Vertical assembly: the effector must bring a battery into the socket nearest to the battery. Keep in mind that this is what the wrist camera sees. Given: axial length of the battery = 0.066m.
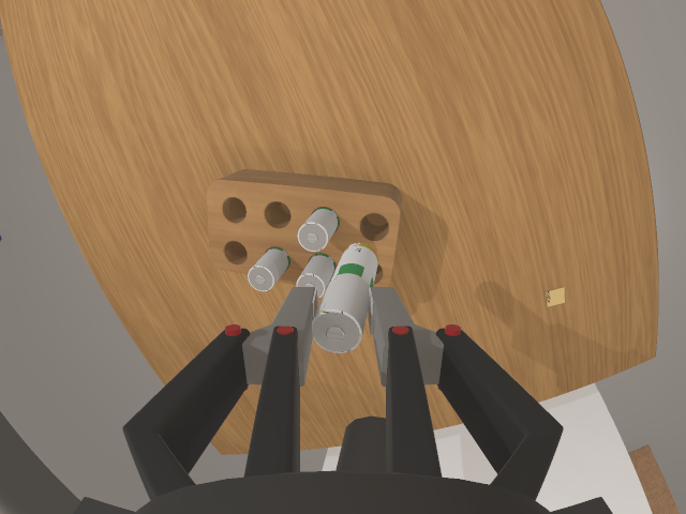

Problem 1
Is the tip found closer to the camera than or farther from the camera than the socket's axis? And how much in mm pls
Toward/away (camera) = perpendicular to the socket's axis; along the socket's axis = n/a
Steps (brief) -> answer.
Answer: Tip at (360, 259), socket at (374, 227)
Gap along the axis ≈ 55.9 mm
Pushed straight in, it lands at (371, 225)
Its miss has a component of 1.4 px closer to the camera
Scale that way ≈ 1.47 px/mm
Offset = 1.4 / 1.47 = 1.0 mm
Answer: closer, 1.0 mm
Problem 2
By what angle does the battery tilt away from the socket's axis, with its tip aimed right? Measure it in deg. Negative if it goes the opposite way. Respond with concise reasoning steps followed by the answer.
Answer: Tip at (360, 259)
50 mm back along its center line: (343, 310)
If it were straight, that would be at (343, 311)
The difference has a component of 0.1 px right
At about 2.64 px/mm, that's 0.1 / 2.64 = 0.0 mm
Its rear end leans asin(0.0 / 50) = 0° that way
Answer: 0
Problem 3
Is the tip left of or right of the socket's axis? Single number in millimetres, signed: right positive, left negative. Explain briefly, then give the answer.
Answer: Tip at (360, 259), socket at (374, 227)
Gap along the axis ≈ 55.9 mm
Pushed straight in, it lands at (371, 225)
Its miss has a component of 3.0 px left
Scale that way ≈ 1.56 px/mm
Offset = 3.0 / 1.56 = 1.9 mm
Answer: -1.9
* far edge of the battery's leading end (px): (355, 275)
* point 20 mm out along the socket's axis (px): (370, 238)
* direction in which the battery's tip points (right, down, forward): [0.17, -0.38, 0.91]
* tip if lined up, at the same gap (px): (363, 262)
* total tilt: 0 degrees
